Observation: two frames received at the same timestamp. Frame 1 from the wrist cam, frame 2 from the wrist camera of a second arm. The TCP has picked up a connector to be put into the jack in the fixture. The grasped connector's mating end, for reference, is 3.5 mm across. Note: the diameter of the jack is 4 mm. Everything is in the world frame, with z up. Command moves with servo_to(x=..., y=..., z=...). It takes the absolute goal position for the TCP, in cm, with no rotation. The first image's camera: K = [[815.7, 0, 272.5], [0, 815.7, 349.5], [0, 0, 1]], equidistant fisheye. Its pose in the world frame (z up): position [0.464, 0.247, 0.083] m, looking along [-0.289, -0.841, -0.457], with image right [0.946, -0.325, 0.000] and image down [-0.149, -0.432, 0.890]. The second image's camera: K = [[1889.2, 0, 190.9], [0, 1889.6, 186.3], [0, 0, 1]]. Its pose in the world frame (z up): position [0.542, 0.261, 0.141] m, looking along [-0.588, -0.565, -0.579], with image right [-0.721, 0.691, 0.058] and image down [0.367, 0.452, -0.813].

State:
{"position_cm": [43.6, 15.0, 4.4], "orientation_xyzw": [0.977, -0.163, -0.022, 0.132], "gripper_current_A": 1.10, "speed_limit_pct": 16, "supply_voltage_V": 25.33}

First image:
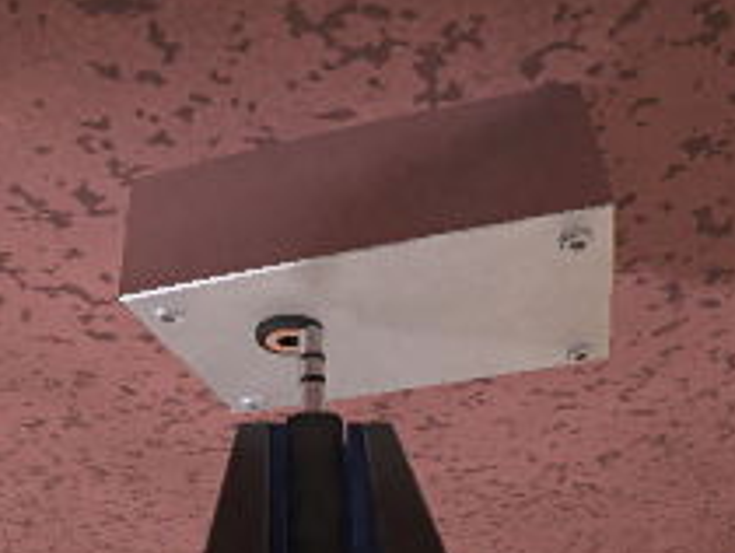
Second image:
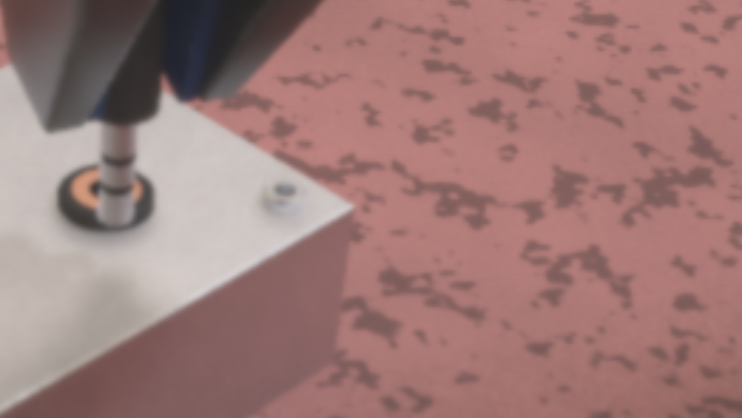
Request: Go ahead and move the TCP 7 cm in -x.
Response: servo_to(x=36.6, y=15.0, z=4.4)
